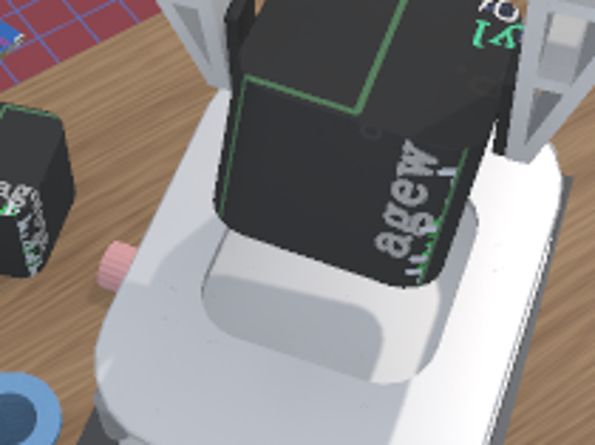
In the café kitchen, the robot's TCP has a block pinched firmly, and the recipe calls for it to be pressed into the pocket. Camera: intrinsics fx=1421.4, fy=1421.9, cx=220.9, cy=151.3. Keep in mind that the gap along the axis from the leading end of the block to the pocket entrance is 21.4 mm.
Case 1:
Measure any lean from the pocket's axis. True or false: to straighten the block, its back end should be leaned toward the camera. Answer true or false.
true
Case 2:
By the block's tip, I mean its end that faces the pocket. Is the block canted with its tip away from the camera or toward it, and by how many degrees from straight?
Tip toward the camera, 11.9°
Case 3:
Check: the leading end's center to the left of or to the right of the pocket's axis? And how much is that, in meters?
Right, 0.0009 m
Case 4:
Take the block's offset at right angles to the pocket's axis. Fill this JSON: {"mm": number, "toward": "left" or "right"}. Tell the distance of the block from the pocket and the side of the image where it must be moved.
{"mm": 0.9, "toward": "left"}
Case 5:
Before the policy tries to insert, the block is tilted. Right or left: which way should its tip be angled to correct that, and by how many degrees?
Right, 10.2 degrees
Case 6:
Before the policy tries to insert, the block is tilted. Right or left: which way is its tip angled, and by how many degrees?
Left, 10.2 degrees
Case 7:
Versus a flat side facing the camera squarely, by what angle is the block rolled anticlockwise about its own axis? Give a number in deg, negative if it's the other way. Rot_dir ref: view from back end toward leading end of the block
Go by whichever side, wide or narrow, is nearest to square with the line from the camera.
-5.0
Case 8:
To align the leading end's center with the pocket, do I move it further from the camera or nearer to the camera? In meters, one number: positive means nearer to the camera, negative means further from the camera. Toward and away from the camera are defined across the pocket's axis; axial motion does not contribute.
0.0001
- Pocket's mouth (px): (340, 255)
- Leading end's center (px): (347, 180)
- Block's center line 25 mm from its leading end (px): (382, 47)
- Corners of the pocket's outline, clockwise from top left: (270, 128), (491, 192), (420, 399), (184, 320)
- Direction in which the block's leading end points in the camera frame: [-0.12, 0.70, 0.71]
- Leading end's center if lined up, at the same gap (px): (340, 181)
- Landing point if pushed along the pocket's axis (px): (346, 254)
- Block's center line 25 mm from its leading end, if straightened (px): (348, 75)
